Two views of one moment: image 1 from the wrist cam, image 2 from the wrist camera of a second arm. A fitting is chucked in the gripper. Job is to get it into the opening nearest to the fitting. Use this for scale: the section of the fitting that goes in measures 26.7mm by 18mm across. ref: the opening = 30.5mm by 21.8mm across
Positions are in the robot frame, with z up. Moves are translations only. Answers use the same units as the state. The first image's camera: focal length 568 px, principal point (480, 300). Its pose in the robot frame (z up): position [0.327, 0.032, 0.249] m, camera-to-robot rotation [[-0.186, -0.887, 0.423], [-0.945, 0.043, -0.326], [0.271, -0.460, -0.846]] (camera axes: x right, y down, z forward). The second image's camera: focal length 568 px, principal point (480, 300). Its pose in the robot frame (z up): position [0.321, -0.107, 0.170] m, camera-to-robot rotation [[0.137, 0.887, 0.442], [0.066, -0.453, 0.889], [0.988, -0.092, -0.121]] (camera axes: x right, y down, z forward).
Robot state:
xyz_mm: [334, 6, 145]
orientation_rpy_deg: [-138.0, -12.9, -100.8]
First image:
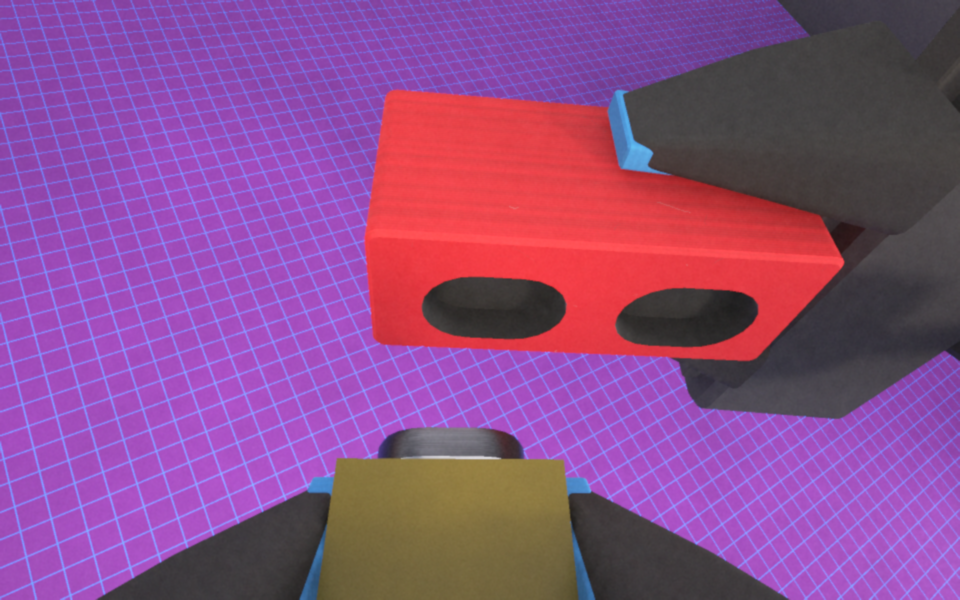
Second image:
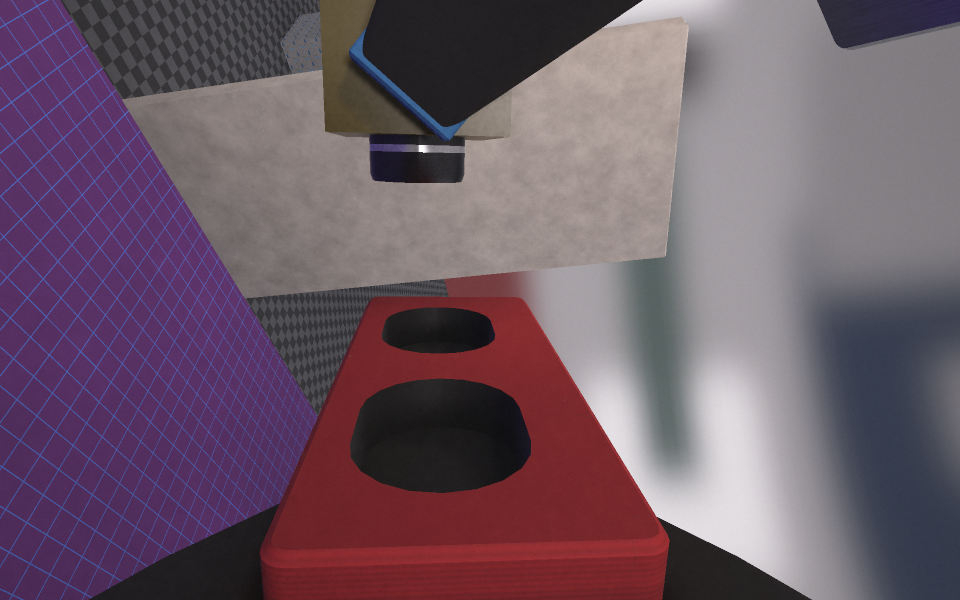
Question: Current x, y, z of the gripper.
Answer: [334, 6, 145]
